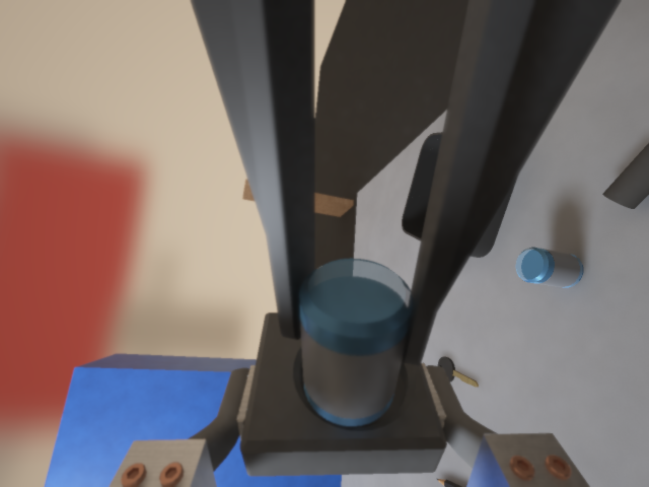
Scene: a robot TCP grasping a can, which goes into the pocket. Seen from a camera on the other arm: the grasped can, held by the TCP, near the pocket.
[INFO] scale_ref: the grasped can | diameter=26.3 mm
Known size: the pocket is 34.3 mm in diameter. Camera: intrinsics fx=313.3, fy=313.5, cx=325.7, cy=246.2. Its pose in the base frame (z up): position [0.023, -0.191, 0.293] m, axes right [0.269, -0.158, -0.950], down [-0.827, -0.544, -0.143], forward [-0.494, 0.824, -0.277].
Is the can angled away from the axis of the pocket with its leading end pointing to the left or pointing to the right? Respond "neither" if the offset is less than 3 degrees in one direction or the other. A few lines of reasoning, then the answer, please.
Leading end at (348, 384)
30 mm back along its center line: (354, 310)
If it were straight, that would be at (354, 310)
The difference has a component of 0.0 px to the right
At about 4.14 px/mm, that's 0.0 / 4.14 = 0.0 mm
Its rear end leans asin(0.0 / 30) = 0° that way
So: neither
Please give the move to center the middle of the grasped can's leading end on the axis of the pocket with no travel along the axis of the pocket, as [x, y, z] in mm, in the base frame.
[0.8, 6.1, -3.0]
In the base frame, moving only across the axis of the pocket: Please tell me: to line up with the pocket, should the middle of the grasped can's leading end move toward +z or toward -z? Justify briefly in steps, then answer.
Move to the right ≈ 1.2 mm, along [0.25, -0.30, -0.92]
Move further from the camera ≈ 6.8 mm, along [0.08, 0.96, -0.29]
z: 1.2 × -0.92 + 6.8 × -0.29 = -3.1 mm
So: -z
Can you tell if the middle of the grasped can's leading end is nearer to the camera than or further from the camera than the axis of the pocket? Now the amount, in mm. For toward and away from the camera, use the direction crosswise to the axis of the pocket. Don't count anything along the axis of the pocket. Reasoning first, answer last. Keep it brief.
Leading end at (348, 384), pocket at (353, 367)
Gap along the axis ≈ 1.5 mm
Pushed straight in, it lands at (348, 387)
Its miss has a component of 19.7 px nearer to the camera
Scale that way ≈ 2.9 px/mm
Offset = 19.7 / 2.9 = 6.8 mm
So: nearer, 6.8 mm
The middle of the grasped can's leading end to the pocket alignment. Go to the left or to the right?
right
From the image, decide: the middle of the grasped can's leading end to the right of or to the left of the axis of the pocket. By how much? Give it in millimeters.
left, 1.2 mm
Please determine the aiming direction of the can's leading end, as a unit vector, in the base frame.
[-0.96, 0.00, -0.27]
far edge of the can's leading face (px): (351, 353)
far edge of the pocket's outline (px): (357, 326)
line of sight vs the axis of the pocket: 36 degrees
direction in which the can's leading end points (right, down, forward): [-0.01, 0.84, 0.55]
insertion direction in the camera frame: [-0.01, 0.84, 0.55]
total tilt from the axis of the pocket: 0 degrees
